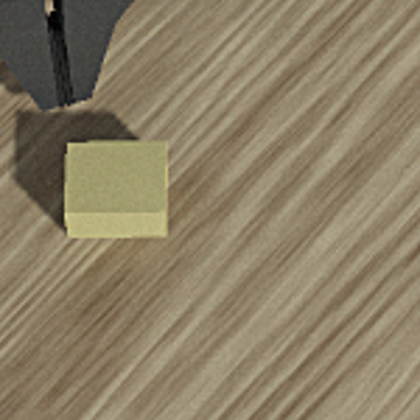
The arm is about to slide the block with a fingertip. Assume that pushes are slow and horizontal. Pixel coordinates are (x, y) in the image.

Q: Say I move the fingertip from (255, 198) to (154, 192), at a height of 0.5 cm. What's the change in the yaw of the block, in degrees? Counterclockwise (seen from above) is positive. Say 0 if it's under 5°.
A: 0
